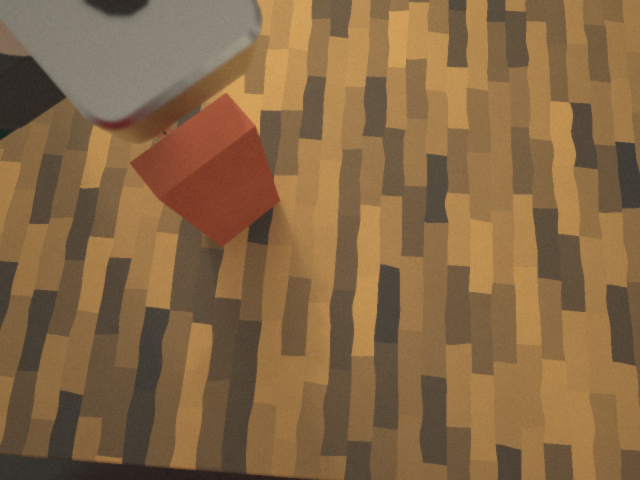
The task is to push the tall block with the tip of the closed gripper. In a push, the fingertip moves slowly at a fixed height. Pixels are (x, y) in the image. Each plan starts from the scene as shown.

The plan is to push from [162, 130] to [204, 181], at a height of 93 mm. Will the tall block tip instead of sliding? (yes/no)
yes

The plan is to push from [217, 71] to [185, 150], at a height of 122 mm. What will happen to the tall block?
It starts to tip over.

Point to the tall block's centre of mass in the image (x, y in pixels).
[223, 186]
